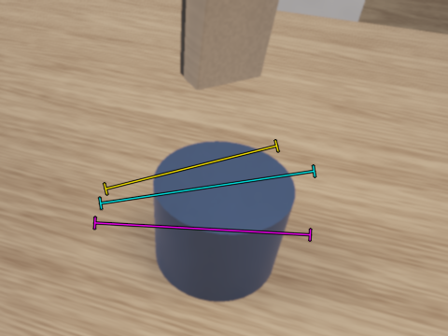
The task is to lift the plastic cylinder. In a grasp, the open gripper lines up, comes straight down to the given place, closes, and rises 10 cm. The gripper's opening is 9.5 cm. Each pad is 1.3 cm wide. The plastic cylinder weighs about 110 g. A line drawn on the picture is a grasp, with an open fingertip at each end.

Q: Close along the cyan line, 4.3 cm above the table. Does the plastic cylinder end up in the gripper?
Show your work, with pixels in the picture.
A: Open fingertips: [100, 203] and [314, 171]
Way in: clear.
The fingers overlap it by 0.3 cm from their tips.
Width at the pads: 5.9 cm
Once gripped, the pads press on it head-on.
Weight: about 110 g
Center of mass: [218, 219], 0.1 cm horizontally from the middle of where it's gripped
The pads can hold that.
Answer: Yes
